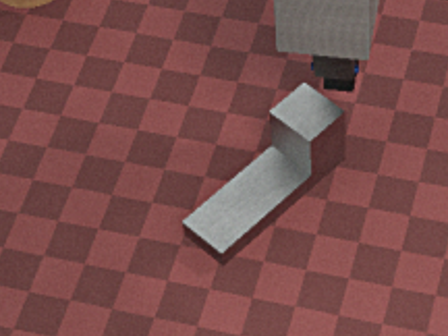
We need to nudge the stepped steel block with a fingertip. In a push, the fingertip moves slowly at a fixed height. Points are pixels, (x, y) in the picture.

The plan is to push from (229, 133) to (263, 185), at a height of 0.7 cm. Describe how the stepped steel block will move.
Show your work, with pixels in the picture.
In the picture, it goes mostly down.
The center of mass is at (282, 165). Projected to the push's height, it's at (282, 173).
The push's line passes left of the center of mass.
Pushing down, left of the center of mass, turns it counterclockwise.
Answer: It slides, and turns counterclockwise by about 25° (seen from above).
